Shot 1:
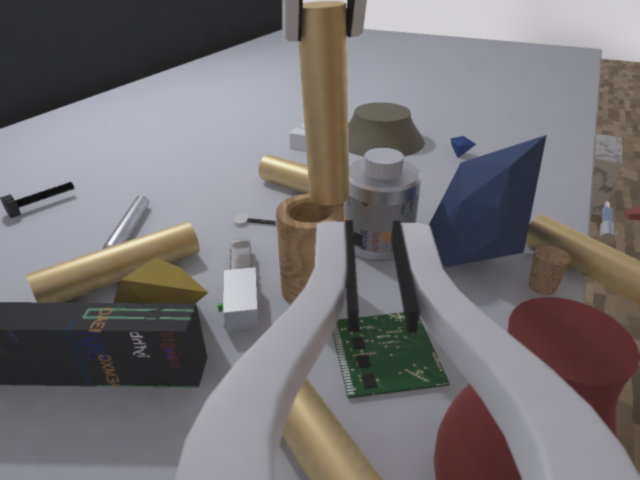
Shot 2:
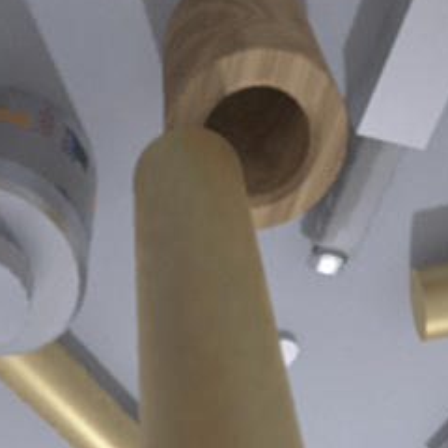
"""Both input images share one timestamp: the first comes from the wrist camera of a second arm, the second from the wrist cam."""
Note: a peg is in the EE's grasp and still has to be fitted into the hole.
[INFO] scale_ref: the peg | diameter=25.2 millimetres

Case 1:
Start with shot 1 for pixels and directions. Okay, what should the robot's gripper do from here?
Tilt the peg's back end 2.4 degrees right, pivoting on its leading end. Move the peg 12.1 mm left and 11.4 mm closer to the camera. Then slide it straight in.
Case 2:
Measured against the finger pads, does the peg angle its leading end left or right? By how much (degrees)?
Right, 2.4 degrees
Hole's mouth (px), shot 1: (309, 209)
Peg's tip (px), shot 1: (329, 195)
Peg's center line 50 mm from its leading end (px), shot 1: (325, 117)
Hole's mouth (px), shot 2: (255, 147)
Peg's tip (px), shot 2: (187, 181)
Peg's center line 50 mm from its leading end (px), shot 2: (203, 309)
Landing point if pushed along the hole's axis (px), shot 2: (186, 175)
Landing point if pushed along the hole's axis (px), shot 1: (329, 200)
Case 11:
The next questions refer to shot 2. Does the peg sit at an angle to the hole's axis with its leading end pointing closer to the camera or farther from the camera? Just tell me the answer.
Closer
